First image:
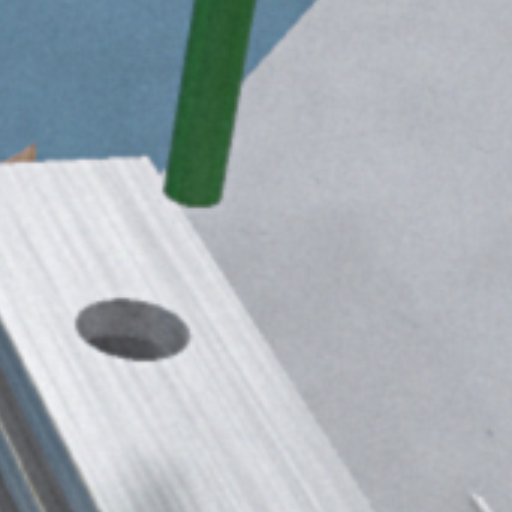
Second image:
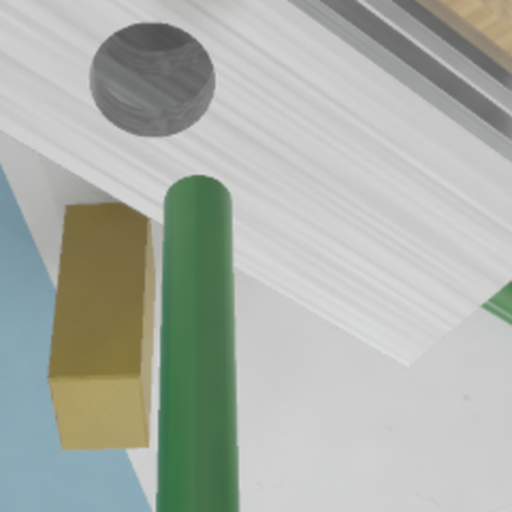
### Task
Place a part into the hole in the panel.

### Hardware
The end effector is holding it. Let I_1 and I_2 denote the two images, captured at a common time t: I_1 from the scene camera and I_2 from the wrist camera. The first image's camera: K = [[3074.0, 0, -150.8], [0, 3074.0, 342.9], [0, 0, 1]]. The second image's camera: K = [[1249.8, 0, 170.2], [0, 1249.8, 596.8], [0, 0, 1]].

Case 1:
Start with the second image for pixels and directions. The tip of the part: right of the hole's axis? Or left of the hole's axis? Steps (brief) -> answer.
Tip at [197, 204], hole at [152, 82]
Gap along the axis ≈ 28.4 mm
Pushed straight in, it lands at [199, 82]
Its miss has a component of 46.7 px right
Scale that way ≈ 6.75 px/mm
Offset = 46.7 / 6.75 = 6.9 mm
Final answer: right

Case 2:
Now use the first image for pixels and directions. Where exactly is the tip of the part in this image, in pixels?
[192, 193]

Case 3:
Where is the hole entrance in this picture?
[132, 329]

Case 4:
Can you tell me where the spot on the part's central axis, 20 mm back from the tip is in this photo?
[211, 79]

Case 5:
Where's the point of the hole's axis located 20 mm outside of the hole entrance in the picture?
[149, 222]

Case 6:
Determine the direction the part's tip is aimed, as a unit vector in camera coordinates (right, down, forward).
[-0.09, 0.84, 0.54]

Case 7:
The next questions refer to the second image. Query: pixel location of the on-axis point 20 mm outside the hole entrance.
[148, 165]

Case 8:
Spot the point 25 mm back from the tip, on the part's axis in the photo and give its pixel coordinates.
[197, 332]

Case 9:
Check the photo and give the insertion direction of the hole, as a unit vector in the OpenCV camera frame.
[0.02, -0.82, 0.58]

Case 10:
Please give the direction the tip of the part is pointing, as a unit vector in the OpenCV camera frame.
[0.01, -0.82, 0.58]

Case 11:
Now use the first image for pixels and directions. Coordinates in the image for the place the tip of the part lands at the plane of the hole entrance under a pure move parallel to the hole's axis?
[167, 346]

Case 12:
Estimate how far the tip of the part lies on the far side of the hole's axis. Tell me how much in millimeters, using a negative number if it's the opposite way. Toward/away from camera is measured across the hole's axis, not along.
-3.6

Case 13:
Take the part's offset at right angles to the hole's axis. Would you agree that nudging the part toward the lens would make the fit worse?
Yes
